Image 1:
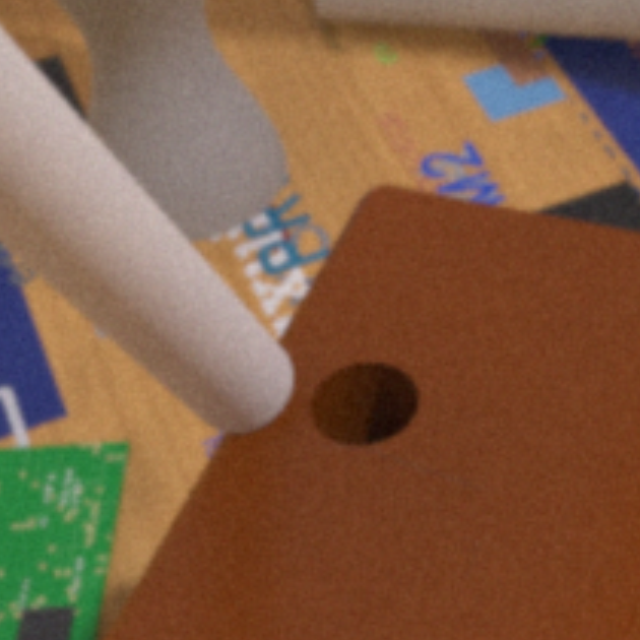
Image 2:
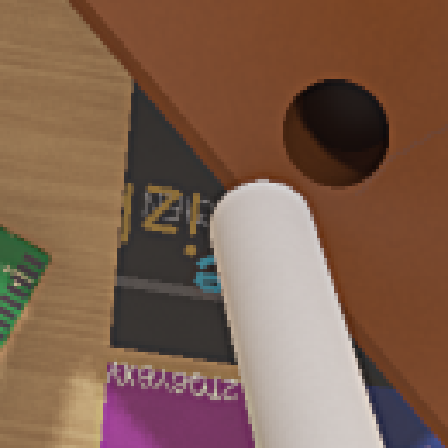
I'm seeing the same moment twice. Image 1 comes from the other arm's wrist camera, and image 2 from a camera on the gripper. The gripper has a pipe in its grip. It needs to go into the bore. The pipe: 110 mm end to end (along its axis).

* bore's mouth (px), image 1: (364, 403)
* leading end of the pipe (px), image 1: (241, 383)
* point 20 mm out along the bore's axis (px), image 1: (335, 257)
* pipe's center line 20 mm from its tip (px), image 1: (161, 302)
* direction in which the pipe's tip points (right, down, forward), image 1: [0.10, 0.35, 0.93]
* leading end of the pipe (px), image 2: (261, 227)
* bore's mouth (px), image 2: (336, 133)
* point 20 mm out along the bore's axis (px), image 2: (319, 167)
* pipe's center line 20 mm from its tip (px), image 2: (288, 332)
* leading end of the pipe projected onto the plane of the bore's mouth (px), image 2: (263, 223)
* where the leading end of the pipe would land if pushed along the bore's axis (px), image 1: (245, 396)

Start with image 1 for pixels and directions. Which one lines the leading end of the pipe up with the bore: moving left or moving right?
right

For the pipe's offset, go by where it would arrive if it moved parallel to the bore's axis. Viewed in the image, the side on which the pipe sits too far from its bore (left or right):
Left

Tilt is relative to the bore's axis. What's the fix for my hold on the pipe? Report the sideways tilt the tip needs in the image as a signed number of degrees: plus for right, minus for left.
-12°

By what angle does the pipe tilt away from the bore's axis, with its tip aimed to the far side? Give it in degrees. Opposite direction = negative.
18

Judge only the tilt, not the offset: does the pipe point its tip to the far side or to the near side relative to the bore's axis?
far side

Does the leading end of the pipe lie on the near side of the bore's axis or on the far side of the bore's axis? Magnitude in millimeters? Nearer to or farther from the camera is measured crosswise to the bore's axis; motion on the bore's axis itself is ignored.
4 mm to the far side

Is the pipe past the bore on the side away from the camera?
Yes
